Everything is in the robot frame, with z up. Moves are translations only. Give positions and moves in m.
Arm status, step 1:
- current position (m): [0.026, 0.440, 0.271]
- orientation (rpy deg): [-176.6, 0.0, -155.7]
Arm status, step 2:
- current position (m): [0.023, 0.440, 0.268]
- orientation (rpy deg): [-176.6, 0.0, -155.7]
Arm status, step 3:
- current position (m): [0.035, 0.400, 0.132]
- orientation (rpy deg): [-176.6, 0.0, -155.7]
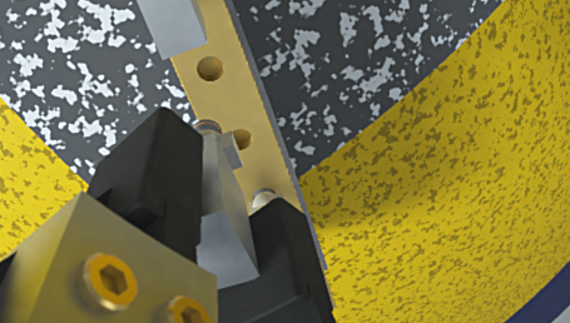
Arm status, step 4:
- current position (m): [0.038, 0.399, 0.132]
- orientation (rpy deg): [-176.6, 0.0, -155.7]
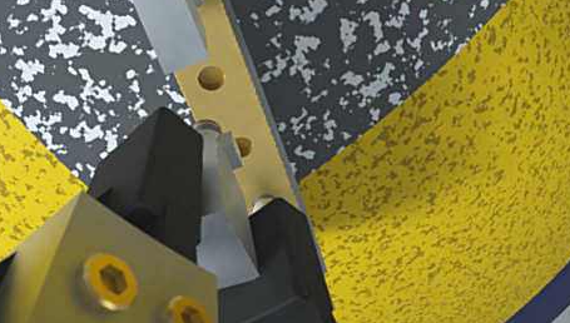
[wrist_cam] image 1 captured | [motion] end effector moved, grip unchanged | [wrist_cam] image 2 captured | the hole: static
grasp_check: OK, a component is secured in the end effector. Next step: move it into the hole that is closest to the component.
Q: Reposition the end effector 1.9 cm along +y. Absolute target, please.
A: [0.038, 0.418, 0.132]
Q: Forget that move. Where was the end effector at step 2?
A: [0.023, 0.440, 0.268]
